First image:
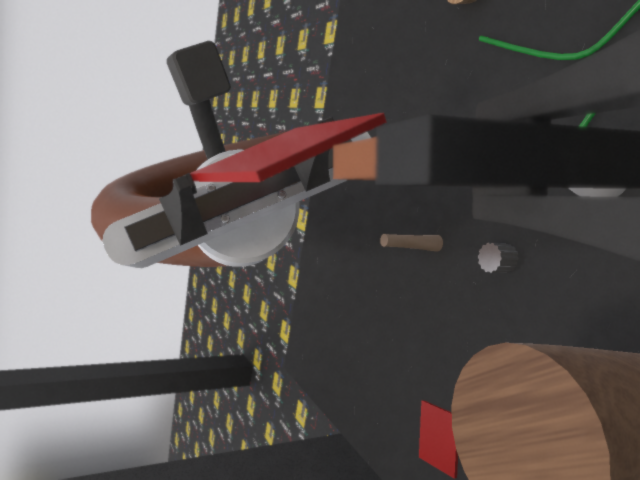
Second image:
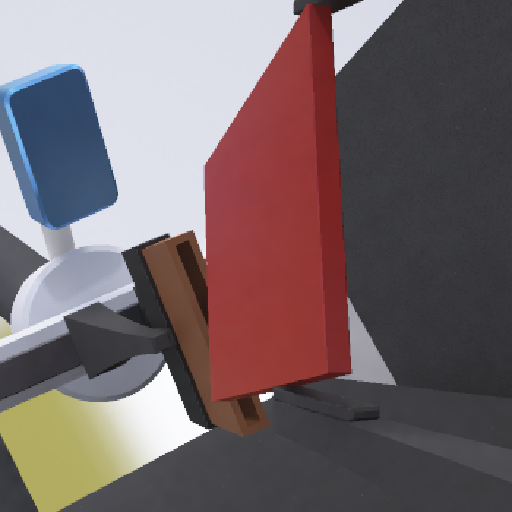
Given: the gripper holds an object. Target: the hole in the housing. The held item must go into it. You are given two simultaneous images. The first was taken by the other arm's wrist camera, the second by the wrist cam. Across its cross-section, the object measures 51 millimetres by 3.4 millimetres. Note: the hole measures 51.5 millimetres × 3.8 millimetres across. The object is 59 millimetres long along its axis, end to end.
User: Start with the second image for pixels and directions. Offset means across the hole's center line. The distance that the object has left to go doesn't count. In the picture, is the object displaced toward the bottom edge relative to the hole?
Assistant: No
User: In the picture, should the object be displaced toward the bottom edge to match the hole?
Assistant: Yes
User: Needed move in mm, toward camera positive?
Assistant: -13 mm
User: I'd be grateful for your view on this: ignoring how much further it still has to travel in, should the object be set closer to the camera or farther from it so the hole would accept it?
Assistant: farther
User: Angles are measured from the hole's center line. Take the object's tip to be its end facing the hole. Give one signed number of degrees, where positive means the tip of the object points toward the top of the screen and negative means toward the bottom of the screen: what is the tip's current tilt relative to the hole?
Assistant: -10
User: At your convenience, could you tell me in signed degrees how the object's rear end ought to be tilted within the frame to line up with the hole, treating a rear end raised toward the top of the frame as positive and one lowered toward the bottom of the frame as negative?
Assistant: -10°
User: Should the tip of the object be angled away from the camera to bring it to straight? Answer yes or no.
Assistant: no
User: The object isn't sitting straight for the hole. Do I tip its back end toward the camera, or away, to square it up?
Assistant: Away
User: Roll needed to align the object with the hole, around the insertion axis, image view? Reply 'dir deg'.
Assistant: ccw 24
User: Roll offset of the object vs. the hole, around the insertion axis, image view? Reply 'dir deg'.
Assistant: cw 24
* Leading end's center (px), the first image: (326,144)
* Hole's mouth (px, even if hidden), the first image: (431,165)
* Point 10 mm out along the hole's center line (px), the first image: (411,167)
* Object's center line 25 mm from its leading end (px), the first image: (287,149)
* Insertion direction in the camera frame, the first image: [0.36, 0.10, -0.93]
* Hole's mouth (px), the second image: (218,334)
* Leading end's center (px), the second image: (214,281)
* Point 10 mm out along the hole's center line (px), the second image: (233,335)
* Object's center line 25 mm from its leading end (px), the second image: (251,250)
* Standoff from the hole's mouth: 33 mm
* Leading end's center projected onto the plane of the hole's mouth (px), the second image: (170,287)
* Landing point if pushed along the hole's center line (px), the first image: (376,134)
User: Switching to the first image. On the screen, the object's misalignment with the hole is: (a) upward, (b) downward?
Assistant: (a) upward
